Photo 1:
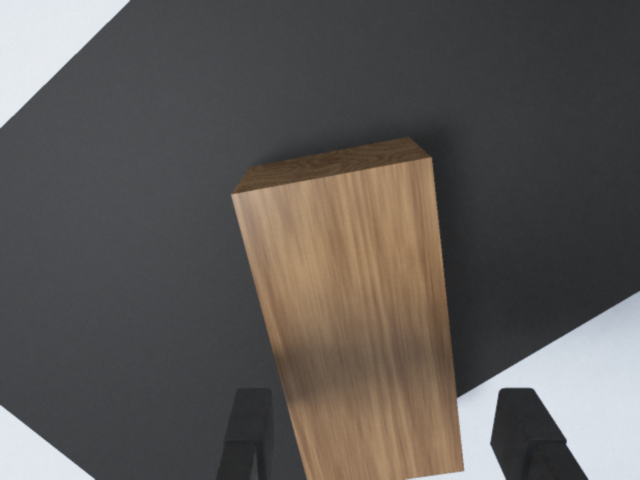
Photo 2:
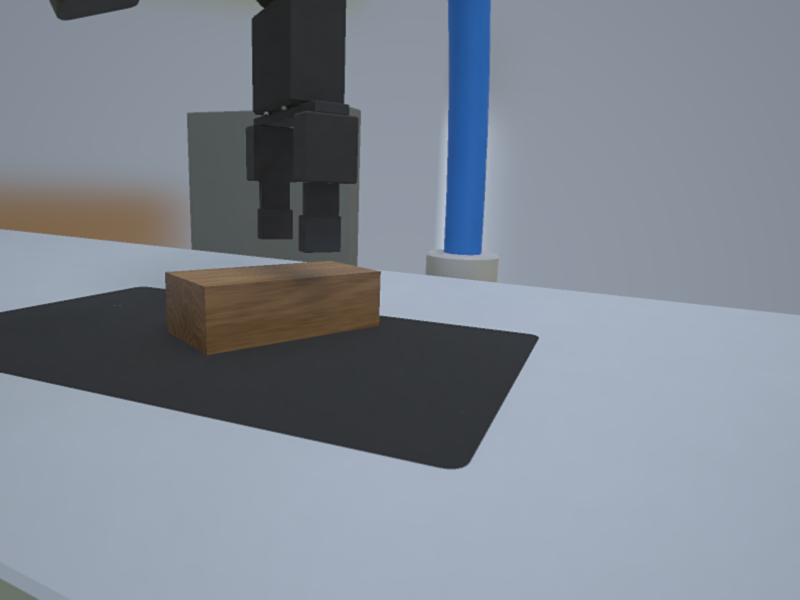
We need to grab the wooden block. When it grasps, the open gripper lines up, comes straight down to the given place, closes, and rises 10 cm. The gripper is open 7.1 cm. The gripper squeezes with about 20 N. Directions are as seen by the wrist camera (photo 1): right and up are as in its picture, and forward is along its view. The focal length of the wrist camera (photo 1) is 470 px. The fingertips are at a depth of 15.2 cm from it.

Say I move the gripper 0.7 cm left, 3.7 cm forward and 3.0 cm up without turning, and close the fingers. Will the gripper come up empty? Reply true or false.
false

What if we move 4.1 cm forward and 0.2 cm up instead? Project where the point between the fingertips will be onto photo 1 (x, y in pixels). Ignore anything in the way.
[369, 374]

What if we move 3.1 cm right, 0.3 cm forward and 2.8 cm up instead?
[475, 327]

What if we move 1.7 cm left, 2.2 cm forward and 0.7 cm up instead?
[329, 374]

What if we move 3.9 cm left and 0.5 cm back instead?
[261, 422]

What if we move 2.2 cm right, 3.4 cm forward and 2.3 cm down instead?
[428, 442]
